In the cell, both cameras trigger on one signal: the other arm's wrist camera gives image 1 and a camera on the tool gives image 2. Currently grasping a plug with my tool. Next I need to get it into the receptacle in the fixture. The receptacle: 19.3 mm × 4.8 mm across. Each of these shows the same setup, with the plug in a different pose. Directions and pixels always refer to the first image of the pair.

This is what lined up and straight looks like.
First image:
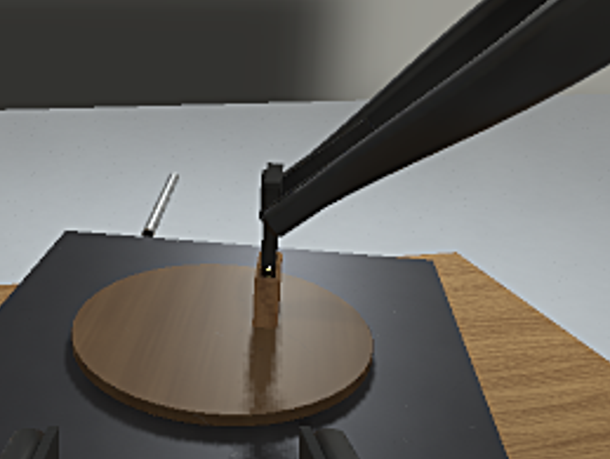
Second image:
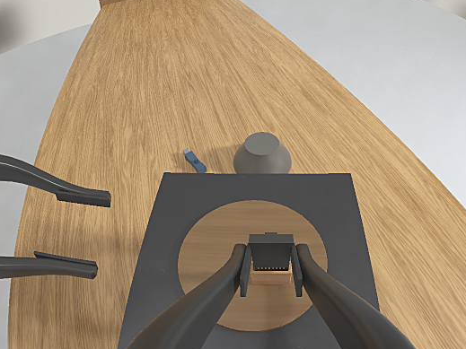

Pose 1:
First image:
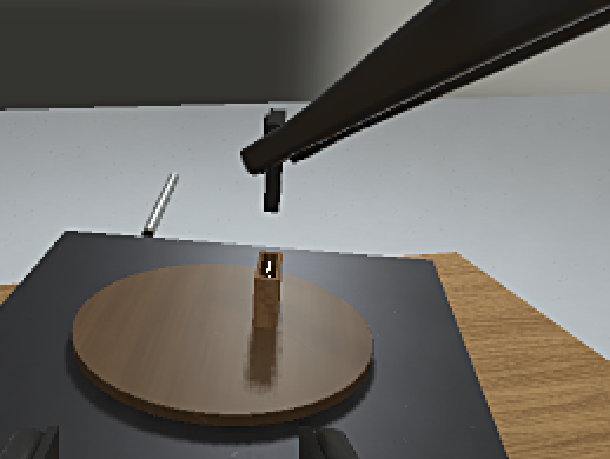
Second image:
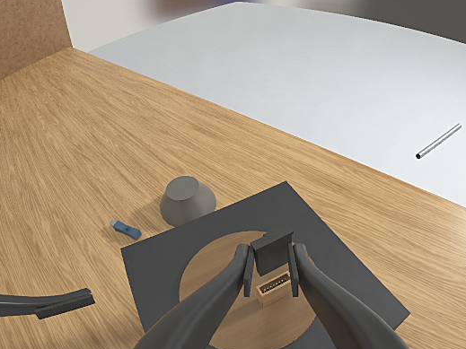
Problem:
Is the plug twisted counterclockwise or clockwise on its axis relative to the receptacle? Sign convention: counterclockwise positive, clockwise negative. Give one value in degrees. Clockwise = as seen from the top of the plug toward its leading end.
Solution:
0.0

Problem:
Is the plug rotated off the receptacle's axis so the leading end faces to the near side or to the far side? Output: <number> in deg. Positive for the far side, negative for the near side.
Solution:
0.2
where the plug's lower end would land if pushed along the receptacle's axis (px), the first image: [269, 264]

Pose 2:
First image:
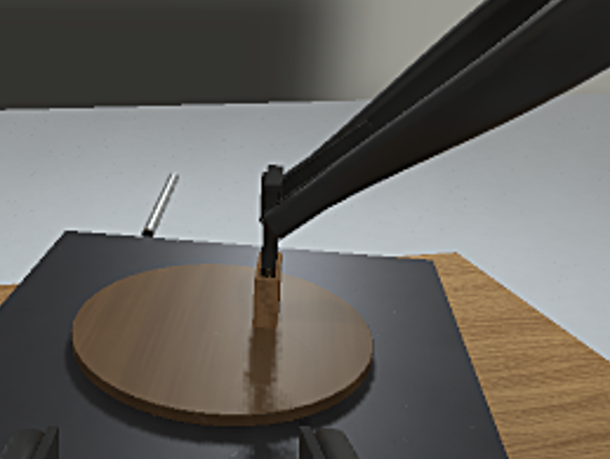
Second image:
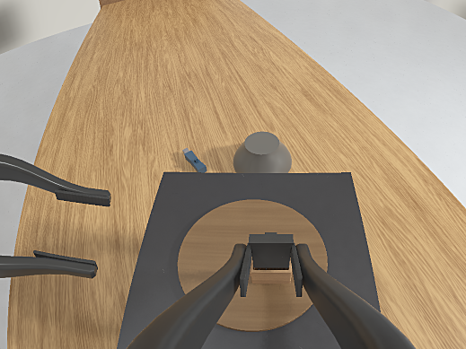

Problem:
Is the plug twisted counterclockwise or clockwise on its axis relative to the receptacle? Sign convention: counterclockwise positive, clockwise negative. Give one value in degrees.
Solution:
0.0

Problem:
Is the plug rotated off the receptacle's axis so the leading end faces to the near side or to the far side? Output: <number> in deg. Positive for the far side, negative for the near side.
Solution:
0.2
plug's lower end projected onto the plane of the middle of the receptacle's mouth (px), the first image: [269, 264]

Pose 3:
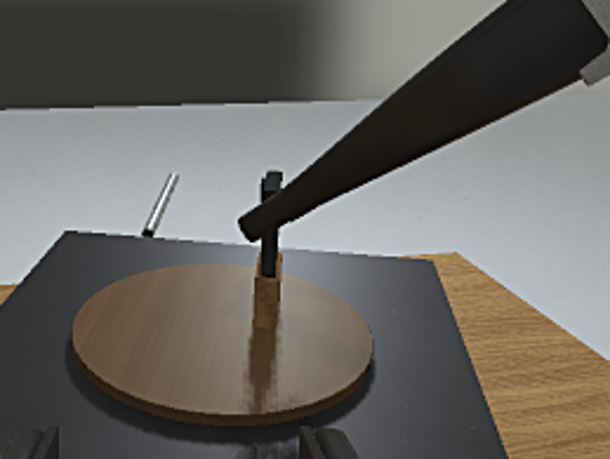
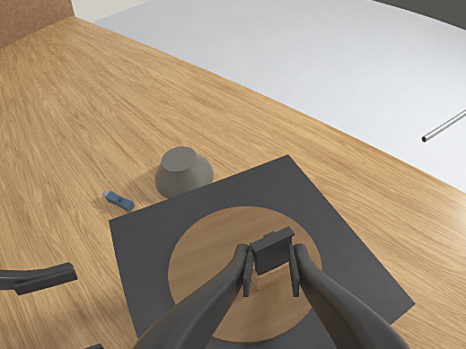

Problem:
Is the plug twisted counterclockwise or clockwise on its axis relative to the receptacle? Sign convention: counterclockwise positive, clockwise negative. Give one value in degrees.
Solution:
0.0

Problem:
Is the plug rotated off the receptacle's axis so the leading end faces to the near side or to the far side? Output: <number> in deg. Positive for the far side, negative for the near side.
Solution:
0.1
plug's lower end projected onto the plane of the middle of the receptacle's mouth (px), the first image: [269, 264]
